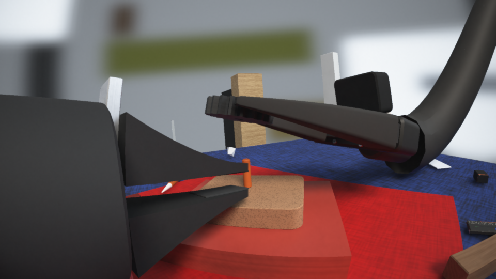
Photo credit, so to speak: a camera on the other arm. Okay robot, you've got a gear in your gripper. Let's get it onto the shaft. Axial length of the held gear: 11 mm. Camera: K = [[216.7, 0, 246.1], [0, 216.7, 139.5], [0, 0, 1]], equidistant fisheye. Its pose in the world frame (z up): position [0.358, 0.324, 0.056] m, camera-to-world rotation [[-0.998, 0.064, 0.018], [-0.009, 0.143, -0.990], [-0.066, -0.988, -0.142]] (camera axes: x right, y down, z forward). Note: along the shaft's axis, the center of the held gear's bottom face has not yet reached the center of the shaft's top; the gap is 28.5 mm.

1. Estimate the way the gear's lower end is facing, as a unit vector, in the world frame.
[0.21, 0.13, -0.97]
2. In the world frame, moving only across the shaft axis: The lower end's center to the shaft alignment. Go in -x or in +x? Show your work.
Move right ≈ 3.0 mm, along [-1.00, -0.04, 0.00]
Move away from the camera ≈ 2.3 mm, along [0.04, -1.00, 0.00]
x: 3.0 × -1.0 + 2.3 × 0.04 = -2.9 mm
Answer: -x
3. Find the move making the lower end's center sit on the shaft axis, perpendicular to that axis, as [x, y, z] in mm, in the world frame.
[-2.9, -2.4, 0.0]
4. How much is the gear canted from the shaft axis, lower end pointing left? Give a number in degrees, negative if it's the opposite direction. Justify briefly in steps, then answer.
Lower end at (238, 119)
10 mm back along its center line: (241, 104)
If it were straight, that would be at (237, 104)
The difference has a component of 3.2 px right
At about 1.47 px/mm, that's 3.2 / 1.47 = 2.2 mm
Its top leans asin(2.2 / 10) = 13° that way, so its lower end points left
Answer: 13
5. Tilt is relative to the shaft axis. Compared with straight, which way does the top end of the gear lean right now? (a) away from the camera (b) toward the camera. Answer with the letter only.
a
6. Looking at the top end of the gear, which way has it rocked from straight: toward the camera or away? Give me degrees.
Away from the camera, 7°
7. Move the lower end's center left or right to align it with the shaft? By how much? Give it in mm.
right, 3.0 mm
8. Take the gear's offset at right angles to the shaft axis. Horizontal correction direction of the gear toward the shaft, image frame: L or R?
R
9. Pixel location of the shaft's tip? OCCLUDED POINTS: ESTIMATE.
(245, 159)
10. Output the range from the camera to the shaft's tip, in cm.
15.3 cm
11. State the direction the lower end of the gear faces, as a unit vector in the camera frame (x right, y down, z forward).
[-0.15, 0.99, 0.01]
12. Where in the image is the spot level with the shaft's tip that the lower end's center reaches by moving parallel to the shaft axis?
(241, 160)
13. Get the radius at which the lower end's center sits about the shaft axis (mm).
3.8 mm
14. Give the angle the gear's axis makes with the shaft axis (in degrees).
14°
